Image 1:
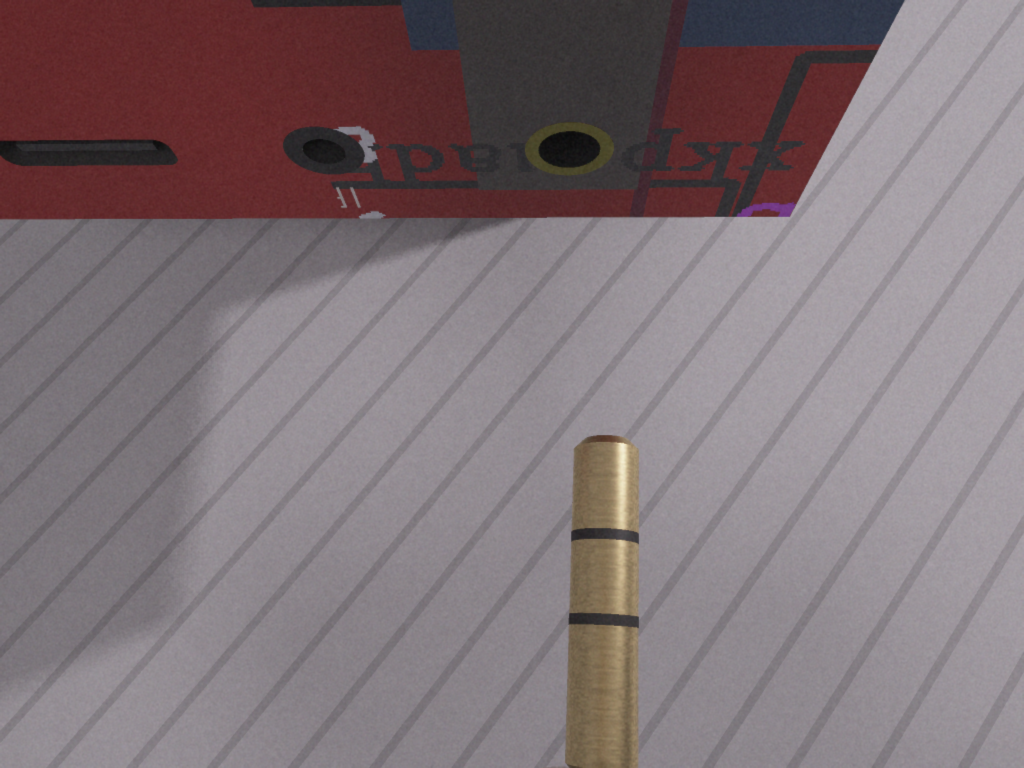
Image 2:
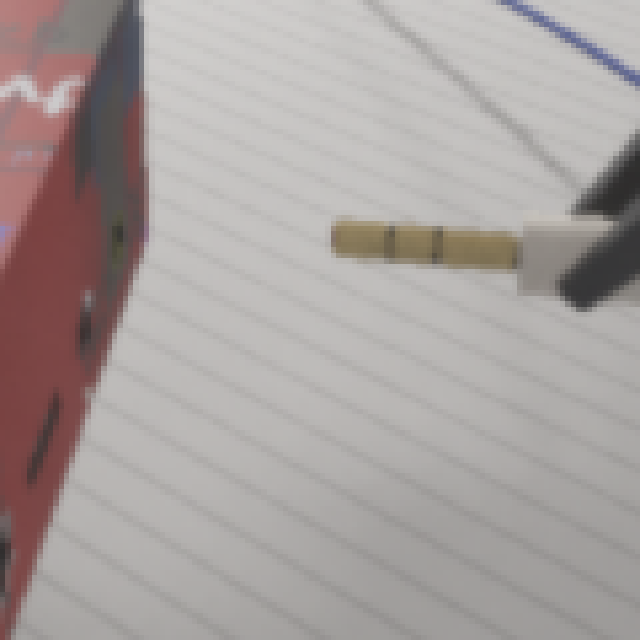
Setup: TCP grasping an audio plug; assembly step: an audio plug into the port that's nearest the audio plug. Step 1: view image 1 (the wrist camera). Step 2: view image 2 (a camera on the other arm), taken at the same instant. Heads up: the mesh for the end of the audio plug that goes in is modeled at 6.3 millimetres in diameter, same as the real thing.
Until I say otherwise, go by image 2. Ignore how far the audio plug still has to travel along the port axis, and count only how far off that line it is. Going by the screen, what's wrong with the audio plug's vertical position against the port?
It's high
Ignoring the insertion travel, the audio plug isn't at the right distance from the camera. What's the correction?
Bring it closer to the camera.
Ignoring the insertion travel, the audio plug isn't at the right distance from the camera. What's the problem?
It's too far from the camera.
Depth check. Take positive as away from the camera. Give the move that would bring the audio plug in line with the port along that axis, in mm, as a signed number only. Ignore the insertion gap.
-3
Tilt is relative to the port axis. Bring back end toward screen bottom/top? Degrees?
Toward screen top, 2°
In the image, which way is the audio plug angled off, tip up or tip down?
Tip up
